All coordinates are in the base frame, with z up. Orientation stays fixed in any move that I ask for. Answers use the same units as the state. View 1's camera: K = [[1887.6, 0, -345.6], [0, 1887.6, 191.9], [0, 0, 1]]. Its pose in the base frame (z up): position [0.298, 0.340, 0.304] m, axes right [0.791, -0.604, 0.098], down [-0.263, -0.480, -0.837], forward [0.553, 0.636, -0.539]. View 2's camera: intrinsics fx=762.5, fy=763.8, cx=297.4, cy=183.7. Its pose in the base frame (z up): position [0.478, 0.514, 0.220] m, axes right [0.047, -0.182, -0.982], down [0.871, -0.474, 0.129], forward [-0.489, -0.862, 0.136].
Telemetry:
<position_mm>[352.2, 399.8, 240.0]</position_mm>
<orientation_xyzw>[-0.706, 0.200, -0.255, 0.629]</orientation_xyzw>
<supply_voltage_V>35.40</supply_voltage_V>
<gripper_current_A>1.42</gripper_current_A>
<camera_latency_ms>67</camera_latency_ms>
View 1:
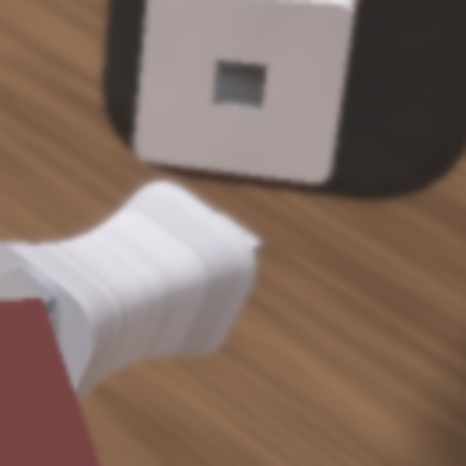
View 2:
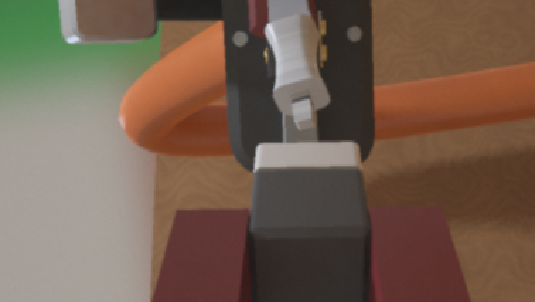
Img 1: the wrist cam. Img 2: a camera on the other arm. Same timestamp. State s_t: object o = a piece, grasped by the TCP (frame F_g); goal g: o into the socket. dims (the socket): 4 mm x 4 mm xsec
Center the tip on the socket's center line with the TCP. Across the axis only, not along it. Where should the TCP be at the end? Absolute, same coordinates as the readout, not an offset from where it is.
[350.9, 402.0, 239.2]
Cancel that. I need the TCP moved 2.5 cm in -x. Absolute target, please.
[327.2, 399.8, 240.0]
